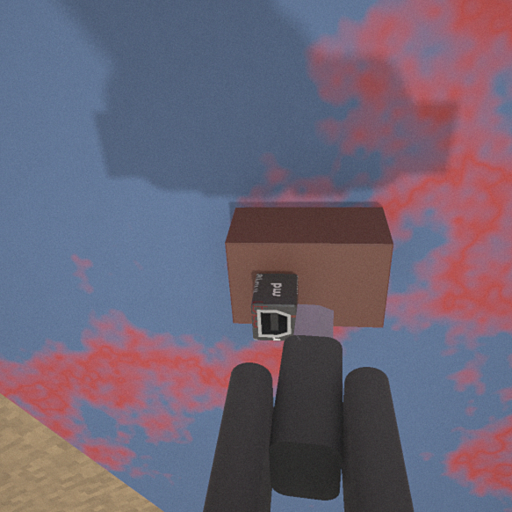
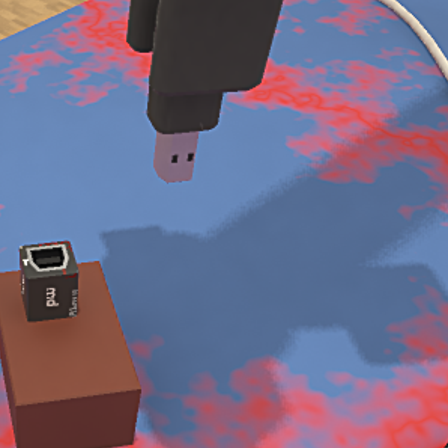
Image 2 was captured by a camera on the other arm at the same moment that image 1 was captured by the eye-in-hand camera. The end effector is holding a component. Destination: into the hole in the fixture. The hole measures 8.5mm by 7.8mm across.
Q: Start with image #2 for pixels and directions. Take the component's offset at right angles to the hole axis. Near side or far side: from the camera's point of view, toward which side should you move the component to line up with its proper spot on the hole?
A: Far side

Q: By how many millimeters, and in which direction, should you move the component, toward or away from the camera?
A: 3.9 mm away from the camera

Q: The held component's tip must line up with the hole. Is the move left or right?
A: left

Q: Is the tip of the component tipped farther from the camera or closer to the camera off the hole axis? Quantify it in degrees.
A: closer, 3°

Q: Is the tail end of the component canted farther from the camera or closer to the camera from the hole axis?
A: farther
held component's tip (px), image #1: (315, 319)
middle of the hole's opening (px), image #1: (274, 323)
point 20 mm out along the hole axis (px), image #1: (269, 375)
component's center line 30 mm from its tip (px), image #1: (306, 447)
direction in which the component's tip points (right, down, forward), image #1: [0.16, -0.53, 0.84]
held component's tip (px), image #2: (174, 173)
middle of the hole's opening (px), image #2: (48, 258)
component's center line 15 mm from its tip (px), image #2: (183, 106)
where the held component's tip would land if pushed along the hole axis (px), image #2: (158, 274)
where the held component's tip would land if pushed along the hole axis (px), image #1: (314, 246)

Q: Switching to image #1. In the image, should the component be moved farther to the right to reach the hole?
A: No
